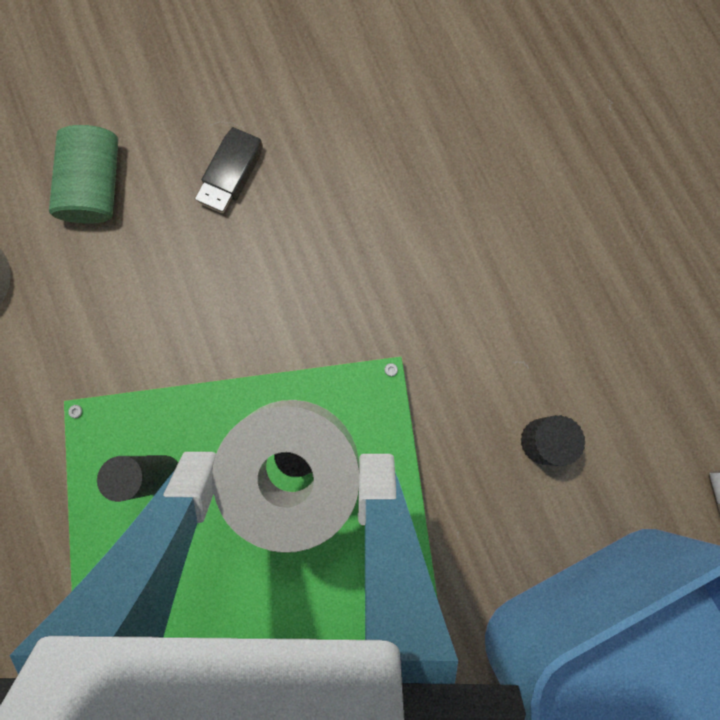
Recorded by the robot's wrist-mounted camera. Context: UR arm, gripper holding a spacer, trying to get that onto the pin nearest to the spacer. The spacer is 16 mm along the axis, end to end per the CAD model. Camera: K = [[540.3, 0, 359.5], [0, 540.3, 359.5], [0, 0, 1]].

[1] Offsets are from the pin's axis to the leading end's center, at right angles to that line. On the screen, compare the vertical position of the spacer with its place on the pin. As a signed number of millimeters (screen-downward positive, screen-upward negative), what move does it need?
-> -3.8 mm

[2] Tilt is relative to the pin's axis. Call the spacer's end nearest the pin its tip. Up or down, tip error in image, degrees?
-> Up 12.5°

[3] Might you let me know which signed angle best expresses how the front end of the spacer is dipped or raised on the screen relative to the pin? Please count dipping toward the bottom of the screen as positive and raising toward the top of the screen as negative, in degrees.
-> -12.5°

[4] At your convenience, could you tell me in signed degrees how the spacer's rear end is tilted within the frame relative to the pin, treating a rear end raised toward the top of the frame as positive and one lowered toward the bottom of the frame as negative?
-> -12.5°
